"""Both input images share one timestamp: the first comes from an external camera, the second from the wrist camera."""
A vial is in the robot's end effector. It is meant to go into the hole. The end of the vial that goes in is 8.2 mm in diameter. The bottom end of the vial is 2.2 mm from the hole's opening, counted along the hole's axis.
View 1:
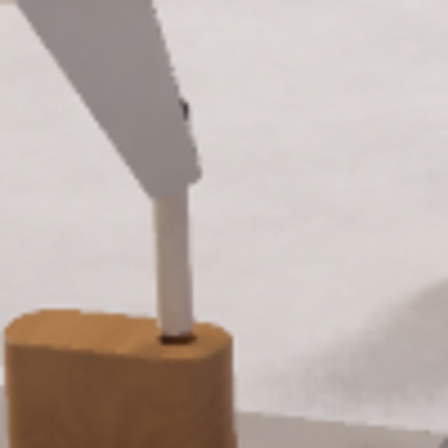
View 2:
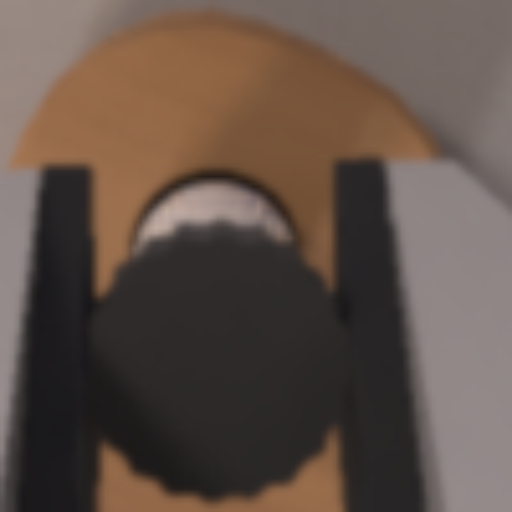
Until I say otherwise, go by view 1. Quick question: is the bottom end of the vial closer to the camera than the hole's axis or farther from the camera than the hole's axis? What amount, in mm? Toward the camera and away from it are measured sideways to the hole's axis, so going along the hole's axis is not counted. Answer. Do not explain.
0 mm
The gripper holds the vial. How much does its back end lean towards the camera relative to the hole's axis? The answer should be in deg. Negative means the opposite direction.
0.0
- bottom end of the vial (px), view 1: (176, 329)
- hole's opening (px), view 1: (177, 338)
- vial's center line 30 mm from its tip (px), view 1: (170, 202)
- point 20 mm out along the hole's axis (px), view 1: (173, 254)
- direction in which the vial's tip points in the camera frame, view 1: [0.04, 0.95, 0.30]
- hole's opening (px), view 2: (214, 255)
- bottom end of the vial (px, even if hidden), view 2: (215, 262)
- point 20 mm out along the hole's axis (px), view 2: (215, 287)
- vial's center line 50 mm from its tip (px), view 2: (217, 362)
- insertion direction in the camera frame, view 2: [-0.03, -0.07, 1.00]
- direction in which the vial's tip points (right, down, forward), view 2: [-0.03, -0.07, 1.00]
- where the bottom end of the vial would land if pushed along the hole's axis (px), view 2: (214, 259)
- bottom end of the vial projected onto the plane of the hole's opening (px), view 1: (176, 338)
